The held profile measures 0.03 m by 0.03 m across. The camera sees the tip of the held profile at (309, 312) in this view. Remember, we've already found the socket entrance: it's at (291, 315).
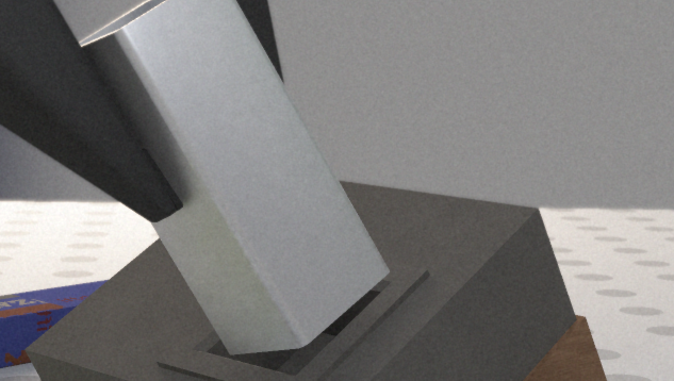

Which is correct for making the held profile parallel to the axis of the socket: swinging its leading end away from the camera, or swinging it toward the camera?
Away
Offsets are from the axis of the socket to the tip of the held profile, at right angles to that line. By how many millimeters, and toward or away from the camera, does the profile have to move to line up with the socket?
15.4 mm away from the camera.
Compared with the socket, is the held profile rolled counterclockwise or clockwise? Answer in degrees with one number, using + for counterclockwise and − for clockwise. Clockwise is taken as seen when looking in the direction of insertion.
0
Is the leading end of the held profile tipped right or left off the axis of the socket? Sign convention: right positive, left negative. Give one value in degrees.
+6
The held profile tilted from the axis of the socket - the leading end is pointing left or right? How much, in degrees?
6° right
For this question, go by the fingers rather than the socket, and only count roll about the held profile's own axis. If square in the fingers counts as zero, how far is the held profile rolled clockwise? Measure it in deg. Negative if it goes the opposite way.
0
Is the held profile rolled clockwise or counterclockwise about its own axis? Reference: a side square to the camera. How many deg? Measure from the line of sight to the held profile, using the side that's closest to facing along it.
32° counterclockwise
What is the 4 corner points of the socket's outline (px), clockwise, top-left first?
(203, 345), (288, 267), (380, 285), (294, 369)
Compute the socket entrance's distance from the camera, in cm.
36.7 cm
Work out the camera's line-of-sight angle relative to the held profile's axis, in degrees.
74
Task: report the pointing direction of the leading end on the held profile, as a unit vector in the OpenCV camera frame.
[0.47, 0.86, 0.21]
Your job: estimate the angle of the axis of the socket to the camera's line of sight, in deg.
59
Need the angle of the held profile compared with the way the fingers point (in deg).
7
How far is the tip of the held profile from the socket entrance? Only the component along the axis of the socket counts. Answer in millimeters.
8.0 mm
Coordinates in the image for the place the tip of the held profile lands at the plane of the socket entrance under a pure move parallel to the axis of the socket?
(321, 340)
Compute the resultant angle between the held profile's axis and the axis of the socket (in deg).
16
